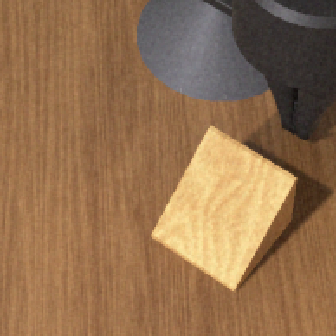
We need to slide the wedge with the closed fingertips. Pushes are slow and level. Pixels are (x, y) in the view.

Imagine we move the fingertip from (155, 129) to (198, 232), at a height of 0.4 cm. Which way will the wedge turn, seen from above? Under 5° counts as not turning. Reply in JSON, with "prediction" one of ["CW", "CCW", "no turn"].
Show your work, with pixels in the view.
In the view, it goes mostly down.
The center of mass is at (230, 204). Projected to the push's height, it's at (230, 214).
The push's line passes left of the center of mass.
Pushing down, left of the center of mass, turns it counterclockwise.
Answer: {"prediction": "CCW"}
